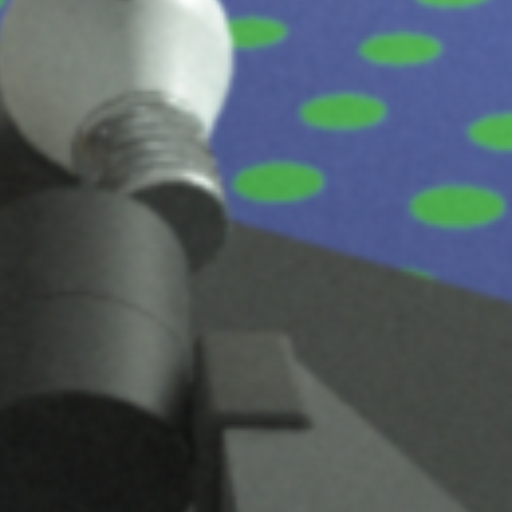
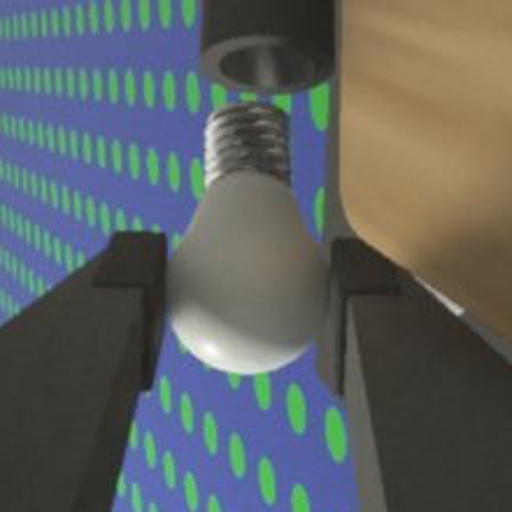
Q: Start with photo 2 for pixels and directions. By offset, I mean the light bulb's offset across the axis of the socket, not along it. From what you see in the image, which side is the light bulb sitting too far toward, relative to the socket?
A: The left
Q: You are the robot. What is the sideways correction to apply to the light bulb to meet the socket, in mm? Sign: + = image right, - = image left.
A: +2.0 mm
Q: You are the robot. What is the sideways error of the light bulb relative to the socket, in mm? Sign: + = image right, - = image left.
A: -2.0 mm
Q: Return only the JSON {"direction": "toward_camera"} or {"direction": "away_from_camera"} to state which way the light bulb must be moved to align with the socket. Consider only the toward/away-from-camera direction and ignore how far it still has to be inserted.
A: {"direction": "toward_camera"}
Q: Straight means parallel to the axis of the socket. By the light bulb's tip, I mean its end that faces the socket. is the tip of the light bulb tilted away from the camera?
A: yes
